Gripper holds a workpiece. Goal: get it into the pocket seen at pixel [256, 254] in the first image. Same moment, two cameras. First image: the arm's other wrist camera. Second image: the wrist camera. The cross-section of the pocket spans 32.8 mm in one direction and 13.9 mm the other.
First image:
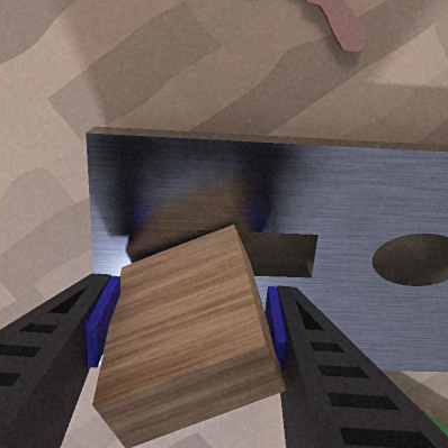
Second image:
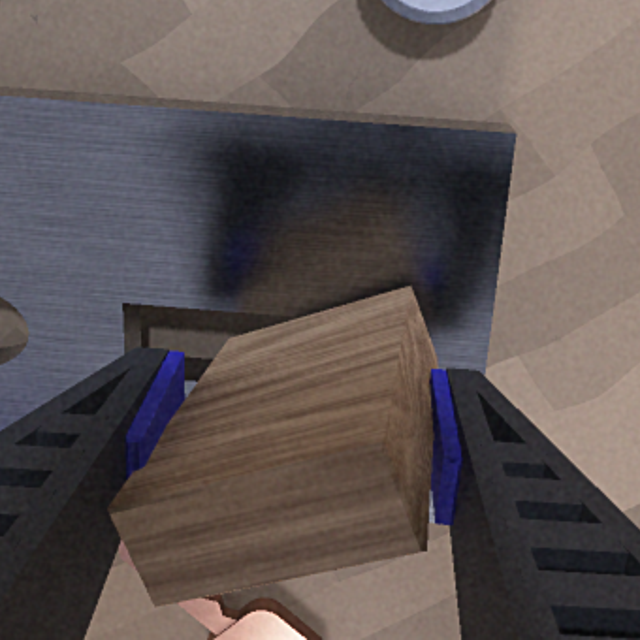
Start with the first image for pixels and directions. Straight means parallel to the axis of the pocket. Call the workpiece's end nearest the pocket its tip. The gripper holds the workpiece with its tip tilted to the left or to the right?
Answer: The tip is tilted to the left.

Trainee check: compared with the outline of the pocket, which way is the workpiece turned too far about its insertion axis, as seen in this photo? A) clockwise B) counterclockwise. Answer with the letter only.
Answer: B

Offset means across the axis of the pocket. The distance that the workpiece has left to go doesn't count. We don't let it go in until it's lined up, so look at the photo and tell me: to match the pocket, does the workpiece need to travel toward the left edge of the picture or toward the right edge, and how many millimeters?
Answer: Toward the right edge, 19.1 mm

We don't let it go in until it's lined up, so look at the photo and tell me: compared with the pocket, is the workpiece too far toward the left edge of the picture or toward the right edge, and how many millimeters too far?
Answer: Toward the left edge, 19.1 mm

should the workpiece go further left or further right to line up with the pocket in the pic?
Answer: further right

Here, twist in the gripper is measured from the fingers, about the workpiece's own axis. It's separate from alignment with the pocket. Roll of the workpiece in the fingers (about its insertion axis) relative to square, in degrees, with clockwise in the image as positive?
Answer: -24°

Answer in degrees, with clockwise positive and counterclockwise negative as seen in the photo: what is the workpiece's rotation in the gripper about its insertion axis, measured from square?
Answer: -24°

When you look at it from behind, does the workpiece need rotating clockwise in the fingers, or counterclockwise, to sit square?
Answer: clockwise

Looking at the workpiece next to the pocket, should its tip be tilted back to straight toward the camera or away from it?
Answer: Its tip should be tilted back away from the camera.

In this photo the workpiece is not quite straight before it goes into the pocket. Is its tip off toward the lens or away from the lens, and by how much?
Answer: Toward the lens, 3°

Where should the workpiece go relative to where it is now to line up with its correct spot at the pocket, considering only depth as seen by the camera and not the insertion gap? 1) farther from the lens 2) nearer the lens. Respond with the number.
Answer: 2

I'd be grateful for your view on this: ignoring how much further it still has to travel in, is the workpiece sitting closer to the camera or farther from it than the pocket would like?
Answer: farther
